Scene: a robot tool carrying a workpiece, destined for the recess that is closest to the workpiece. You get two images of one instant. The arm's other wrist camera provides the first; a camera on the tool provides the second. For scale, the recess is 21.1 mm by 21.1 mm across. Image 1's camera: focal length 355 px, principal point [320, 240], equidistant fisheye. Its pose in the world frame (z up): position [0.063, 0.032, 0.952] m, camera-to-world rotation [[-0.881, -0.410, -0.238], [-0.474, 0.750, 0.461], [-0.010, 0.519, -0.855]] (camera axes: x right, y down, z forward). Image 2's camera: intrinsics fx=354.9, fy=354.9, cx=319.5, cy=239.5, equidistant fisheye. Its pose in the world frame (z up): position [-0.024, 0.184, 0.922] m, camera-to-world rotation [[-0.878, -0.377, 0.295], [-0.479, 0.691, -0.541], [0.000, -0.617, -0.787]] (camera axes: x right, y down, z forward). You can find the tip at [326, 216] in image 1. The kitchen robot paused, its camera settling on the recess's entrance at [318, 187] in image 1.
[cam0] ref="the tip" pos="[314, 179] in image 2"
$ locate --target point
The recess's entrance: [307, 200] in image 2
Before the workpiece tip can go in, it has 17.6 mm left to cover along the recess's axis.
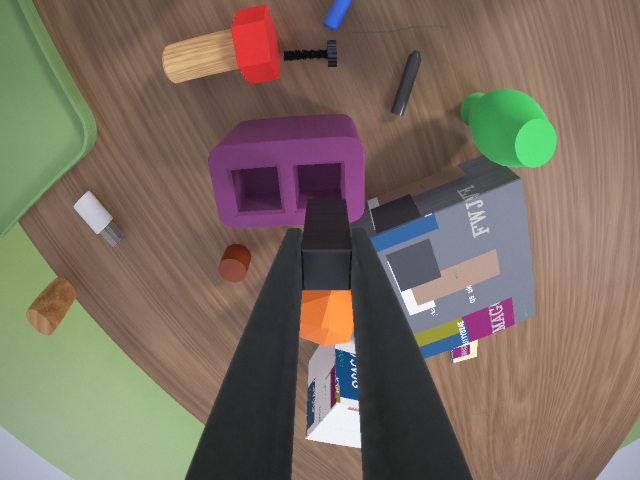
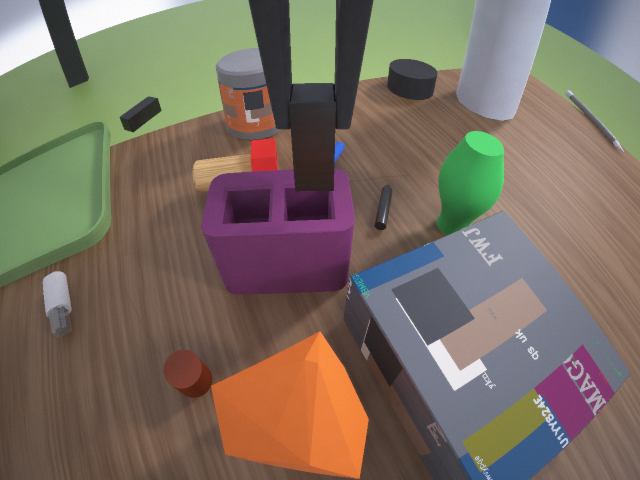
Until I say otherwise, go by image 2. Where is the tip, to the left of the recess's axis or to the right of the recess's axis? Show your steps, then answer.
Tip at [314, 179], recess at [307, 200]
Gap along the axis ≈ 17.6 mm
Pushed straight in, it lands at [315, 208]
Its miss has a component of 7.7 px right
Scale that way ≈ 2.21 px/mm
Offset = 7.7 / 2.21 = 3.5 mm
So: right
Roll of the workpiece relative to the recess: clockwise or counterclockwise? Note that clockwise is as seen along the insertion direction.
clockwise
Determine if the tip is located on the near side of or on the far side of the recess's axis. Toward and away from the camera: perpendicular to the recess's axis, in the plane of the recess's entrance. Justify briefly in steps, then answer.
Image 2: tip at [314, 179], recess at [307, 200]
Image 1: tip at [326, 216], recess at [318, 187]
Let g be the gap along the axis, d the offset away from image 2's camera, and s the offset to the right in image 2
s ≈ 3.5 mm
In image 2 it looks 8.5 mm out along the axis: 0.7 g + 0.71 d - 0.01 s = 8.5
In image 1 it looks 11.4 mm out along the axis: 0.39 g - 0.92 d - 0.07 s = 11.4
Solving: g = 17.5 mm, d = -5.2 mm
So: near side
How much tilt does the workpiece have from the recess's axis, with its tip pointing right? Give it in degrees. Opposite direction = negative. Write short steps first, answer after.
Tip at [314, 179]
30 mm back along its center line: [313, 116]
If it were straight, that would be at [313, 118]
The difference has a component of 0.5 px left
At about 2.81 px/mm, that's 0.5 / 2.81 = 0.2 mm
Its tail end leans asin(0.2 / 30) = 0° that way
So: 0
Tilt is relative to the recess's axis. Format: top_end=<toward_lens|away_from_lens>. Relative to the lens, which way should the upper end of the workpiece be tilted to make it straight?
top_end=toward_lens
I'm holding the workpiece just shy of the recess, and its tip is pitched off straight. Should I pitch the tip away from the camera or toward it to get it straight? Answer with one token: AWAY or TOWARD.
AWAY
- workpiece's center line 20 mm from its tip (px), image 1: [326, 239]
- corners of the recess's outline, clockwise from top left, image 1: [292, 166], [341, 164], [342, 207], [296, 210]
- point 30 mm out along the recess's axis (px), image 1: [316, 219]
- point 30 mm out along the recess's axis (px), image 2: [305, 148]
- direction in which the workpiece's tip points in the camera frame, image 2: [0.01, 0.65, 0.76]
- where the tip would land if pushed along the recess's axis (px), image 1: [326, 198]
